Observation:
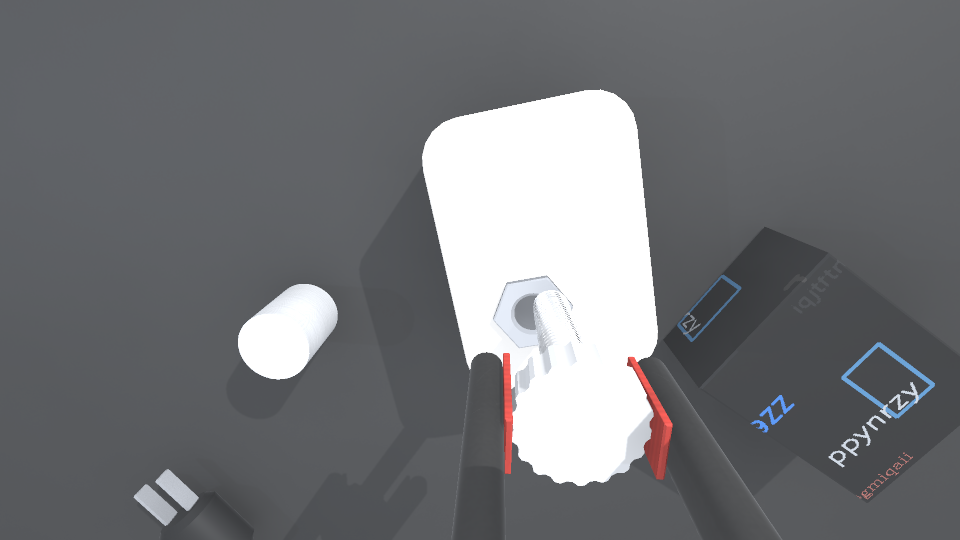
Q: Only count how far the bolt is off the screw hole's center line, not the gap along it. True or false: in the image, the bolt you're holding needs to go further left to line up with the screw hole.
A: True
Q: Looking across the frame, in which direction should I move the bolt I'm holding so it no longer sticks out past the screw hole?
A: To the left.
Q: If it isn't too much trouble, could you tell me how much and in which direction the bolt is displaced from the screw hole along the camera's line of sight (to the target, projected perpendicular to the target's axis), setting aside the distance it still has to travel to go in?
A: 2 mm toward the camera
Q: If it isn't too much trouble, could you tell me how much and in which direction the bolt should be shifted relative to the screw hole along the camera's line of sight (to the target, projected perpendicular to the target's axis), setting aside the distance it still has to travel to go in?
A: 2 mm away from the camera
